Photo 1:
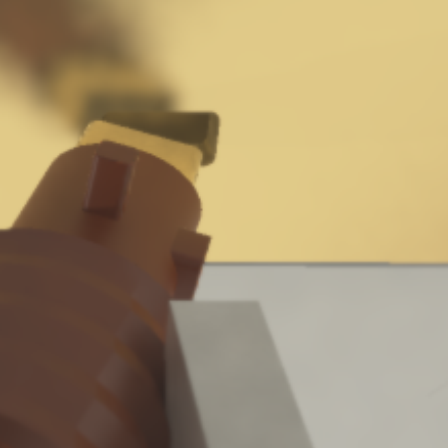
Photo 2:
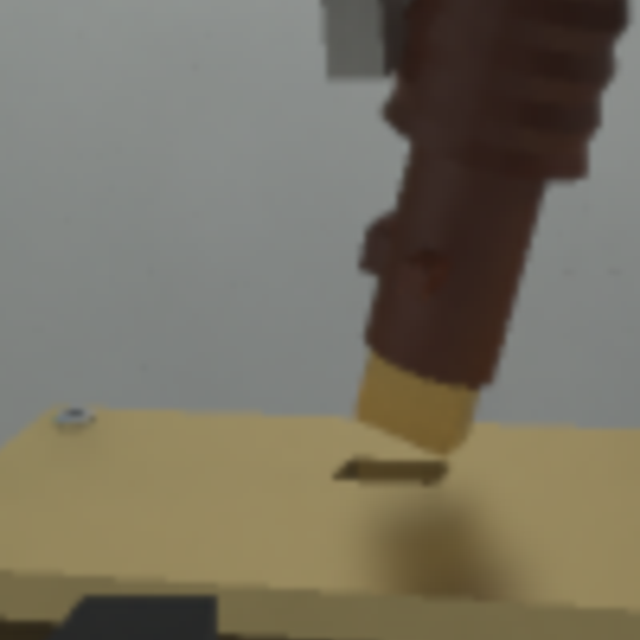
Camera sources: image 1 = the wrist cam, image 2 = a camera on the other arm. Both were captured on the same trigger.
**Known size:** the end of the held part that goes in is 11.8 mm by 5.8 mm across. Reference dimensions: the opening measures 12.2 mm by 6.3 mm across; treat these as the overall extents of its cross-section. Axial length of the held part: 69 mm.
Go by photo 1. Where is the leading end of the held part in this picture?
(141, 158)

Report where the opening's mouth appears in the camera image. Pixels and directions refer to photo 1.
(159, 139)

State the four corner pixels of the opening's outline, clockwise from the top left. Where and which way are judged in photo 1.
(101, 111), (221, 111), (214, 166), (98, 166)

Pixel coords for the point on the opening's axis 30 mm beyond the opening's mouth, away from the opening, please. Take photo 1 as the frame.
(207, 294)

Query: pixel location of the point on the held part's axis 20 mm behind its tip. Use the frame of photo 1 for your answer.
(95, 252)

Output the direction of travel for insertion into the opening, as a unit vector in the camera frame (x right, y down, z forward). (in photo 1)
[0.00, -0.51, 0.86]

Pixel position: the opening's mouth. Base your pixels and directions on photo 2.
(392, 471)

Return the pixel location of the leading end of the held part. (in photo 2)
(409, 429)

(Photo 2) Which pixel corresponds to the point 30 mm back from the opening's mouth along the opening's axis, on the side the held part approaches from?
(370, 203)

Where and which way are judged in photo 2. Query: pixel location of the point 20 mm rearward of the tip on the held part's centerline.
(453, 261)

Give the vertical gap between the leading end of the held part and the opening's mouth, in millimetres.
5

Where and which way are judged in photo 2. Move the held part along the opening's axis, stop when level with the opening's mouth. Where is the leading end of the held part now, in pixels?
(413, 473)

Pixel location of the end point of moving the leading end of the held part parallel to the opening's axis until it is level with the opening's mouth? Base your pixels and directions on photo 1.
(135, 136)

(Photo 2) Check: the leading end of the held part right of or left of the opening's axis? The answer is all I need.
right

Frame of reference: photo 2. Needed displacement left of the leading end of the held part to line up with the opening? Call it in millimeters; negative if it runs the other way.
2

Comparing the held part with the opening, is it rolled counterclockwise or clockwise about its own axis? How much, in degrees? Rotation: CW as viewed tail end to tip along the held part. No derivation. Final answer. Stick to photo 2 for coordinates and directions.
8° clockwise

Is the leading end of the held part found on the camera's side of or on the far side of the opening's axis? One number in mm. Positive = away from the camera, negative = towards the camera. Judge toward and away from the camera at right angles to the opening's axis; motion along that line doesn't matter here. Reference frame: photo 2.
-1

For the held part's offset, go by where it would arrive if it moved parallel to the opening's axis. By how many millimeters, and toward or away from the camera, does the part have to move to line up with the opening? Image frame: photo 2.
1 mm away from the camera.

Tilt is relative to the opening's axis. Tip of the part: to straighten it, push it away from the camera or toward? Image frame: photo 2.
Toward

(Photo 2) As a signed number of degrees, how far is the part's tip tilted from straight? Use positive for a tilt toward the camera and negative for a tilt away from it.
-7°

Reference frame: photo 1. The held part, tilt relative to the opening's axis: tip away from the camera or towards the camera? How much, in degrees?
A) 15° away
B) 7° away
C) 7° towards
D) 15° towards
B
